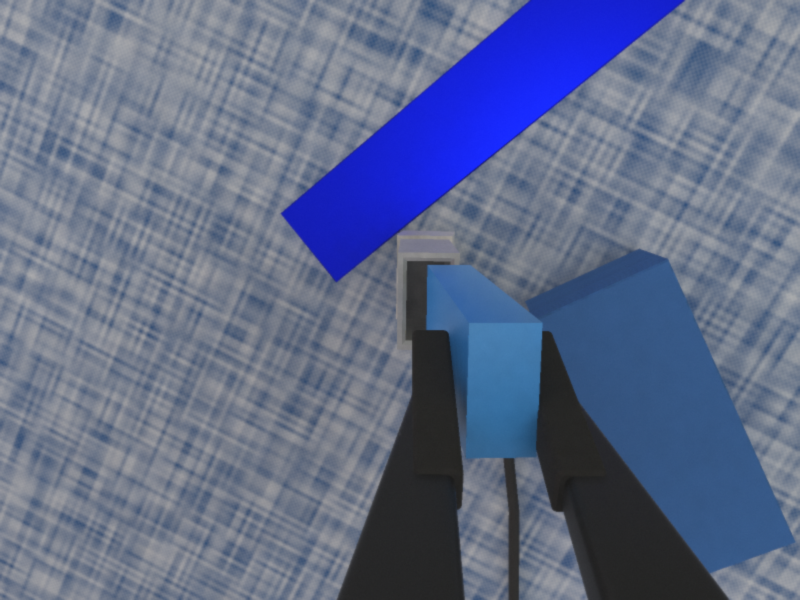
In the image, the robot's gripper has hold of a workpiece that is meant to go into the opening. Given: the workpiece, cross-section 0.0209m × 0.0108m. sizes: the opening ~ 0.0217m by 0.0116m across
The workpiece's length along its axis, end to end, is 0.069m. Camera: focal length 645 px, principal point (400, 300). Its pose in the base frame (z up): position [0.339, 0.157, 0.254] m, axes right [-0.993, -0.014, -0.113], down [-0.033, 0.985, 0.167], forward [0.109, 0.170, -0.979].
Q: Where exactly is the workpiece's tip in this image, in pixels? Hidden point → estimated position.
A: (448, 305)
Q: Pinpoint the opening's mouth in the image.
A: (427, 302)
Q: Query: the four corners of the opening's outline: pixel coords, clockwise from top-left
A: (406, 261), (450, 261), (448, 342), (405, 341)
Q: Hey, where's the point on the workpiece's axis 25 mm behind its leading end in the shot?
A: (461, 327)
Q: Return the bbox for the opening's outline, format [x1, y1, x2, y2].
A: [405, 261, 450, 342]
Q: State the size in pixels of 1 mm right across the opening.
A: 3.8
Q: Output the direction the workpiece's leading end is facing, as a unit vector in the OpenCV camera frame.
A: [-0.05, -0.18, 0.98]
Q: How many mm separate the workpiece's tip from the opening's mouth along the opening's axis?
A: Unclear when looking along the axis: about 5 to 23 mm. A look from the side would help.
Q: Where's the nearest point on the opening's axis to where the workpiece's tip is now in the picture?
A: (428, 307)
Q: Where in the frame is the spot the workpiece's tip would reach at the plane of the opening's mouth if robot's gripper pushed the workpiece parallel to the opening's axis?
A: (446, 300)
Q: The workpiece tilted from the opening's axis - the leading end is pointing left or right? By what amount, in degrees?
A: 3° left
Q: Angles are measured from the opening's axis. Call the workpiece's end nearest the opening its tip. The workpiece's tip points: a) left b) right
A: a
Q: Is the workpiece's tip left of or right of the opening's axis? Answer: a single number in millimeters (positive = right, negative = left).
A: 4.9
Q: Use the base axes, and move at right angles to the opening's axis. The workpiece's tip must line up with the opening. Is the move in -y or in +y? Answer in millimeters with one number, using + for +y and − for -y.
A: 0.5
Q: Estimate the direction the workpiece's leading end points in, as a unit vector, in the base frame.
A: [0.16, -0.01, -0.99]
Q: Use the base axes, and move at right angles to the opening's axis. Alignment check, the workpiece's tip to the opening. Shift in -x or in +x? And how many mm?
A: 4.9 mm +x
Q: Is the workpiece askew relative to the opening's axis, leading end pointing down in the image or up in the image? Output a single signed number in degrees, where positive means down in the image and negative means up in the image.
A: 0
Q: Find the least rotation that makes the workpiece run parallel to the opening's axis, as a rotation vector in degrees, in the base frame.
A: [0, 3, 0]
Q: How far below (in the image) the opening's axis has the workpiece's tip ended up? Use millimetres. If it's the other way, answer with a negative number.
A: -0.4
